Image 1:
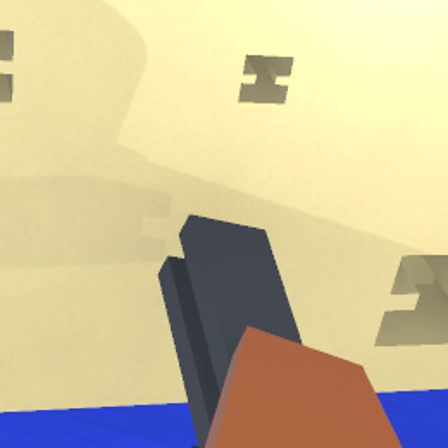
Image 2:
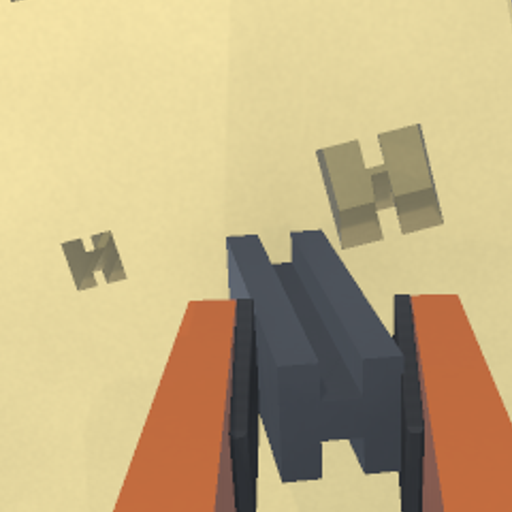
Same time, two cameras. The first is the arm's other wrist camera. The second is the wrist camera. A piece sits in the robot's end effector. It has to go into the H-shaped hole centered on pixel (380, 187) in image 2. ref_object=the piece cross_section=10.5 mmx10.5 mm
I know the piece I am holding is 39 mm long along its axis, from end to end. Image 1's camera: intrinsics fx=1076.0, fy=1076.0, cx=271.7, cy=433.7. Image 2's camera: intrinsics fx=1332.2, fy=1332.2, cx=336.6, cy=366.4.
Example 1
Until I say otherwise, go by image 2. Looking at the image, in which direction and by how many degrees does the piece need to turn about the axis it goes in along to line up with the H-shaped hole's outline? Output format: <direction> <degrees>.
counterclockwise 13

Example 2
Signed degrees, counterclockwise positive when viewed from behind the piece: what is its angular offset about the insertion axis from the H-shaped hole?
-13

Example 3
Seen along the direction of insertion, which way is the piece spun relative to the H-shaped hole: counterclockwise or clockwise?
It's spun clockwise.

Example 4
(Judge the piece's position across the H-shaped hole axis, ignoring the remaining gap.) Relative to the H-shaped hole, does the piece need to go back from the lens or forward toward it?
Forward toward the lens, 8 mm.

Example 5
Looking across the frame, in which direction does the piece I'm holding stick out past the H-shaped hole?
To the left.

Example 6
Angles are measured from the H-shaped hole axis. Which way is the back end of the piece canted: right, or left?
It's canted right.

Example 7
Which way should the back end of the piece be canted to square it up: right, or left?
It should be canted left.
